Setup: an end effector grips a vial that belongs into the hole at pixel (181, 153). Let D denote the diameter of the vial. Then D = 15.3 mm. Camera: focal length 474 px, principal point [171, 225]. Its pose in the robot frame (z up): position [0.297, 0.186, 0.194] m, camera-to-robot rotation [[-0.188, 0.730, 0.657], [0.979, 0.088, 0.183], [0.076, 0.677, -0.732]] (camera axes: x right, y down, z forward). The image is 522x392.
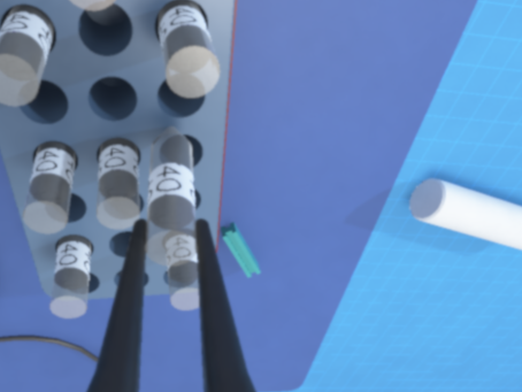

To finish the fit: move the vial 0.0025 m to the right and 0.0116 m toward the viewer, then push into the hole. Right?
No. That move goes the wrong way. Swing the vial's tail end 4° to the right, pivoting on its leading end. Move the vial 0.0025 m to the right and 0.0116 m away from the viewer. Then push it straight in.
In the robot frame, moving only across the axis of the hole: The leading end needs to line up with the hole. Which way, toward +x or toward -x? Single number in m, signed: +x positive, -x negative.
0.0102
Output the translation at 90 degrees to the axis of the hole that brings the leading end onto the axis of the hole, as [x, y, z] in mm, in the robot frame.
[10.2, 6.1, 0.0]
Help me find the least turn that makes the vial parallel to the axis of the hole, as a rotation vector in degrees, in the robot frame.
[-4, -2, 0]
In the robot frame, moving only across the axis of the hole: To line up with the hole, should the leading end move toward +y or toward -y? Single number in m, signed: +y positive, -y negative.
0.0061
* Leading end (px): [171, 130]
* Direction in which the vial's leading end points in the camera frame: [0.00, -0.69, 0.72]
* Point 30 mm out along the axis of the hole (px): [188, 200]
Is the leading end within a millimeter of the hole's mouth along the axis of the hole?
Yes
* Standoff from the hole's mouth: 0.0003 m
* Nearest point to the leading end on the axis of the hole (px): [181, 153]
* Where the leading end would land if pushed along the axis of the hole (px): [171, 129]
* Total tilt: 4°
